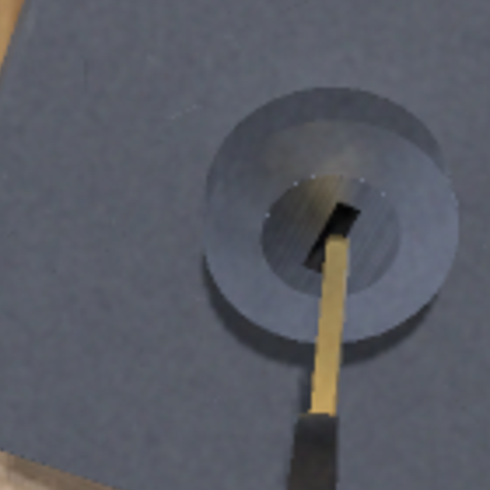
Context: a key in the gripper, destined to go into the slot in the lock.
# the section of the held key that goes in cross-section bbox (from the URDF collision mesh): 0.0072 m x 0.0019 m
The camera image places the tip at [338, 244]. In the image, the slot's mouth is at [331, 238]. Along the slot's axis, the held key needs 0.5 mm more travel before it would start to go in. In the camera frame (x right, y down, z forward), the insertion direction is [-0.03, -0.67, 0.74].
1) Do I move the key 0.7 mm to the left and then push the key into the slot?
No. Tilt the key's back end 7° to the right and 15° toward the viewer, pivoting on its tip. Roll it 26° clockwise, as seen from its back end. Then make that move, and guide it straight in.
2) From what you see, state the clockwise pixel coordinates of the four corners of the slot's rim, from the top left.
[338, 200], [361, 210], [324, 274], [302, 265]
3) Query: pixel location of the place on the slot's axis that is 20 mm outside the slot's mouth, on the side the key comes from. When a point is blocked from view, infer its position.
[341, 364]
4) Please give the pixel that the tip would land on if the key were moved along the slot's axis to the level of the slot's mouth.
[338, 241]
